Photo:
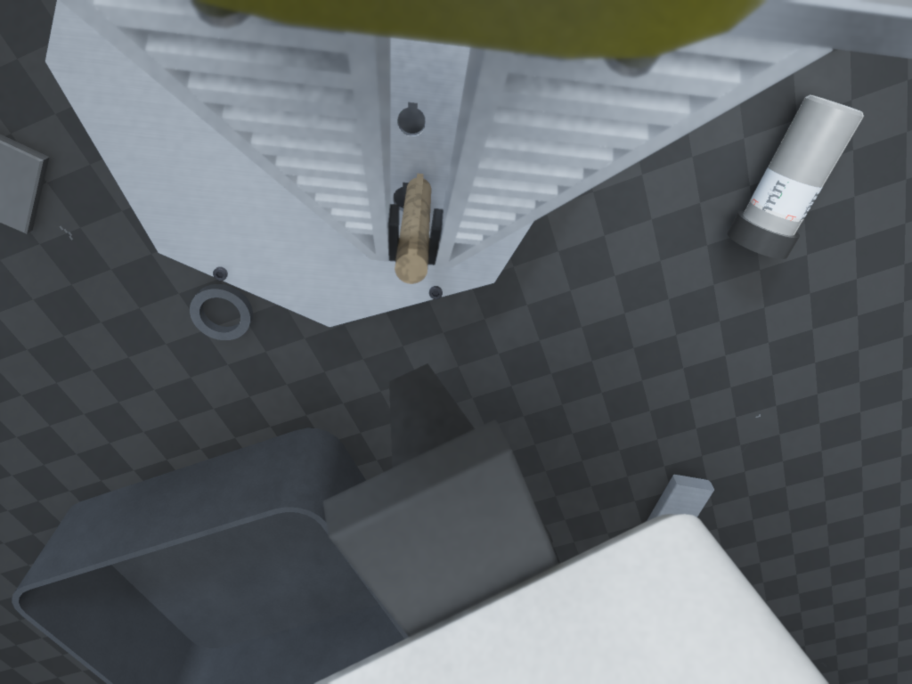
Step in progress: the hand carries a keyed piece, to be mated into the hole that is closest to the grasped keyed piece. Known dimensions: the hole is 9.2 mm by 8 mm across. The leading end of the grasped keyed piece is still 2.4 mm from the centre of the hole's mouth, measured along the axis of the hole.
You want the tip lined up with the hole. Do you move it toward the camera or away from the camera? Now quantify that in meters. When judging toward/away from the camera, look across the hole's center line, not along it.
0.004 m away
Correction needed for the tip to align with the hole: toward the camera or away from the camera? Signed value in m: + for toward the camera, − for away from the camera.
-0.004
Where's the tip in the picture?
x=419, y=189
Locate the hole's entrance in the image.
x=406, y=199
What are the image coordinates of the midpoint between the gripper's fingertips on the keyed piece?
x=412, y=254
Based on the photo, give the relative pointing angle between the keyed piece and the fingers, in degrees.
43.3
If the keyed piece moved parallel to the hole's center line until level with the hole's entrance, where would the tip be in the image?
x=419, y=187
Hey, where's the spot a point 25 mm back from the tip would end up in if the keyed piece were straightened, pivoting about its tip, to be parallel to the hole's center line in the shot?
x=416, y=219
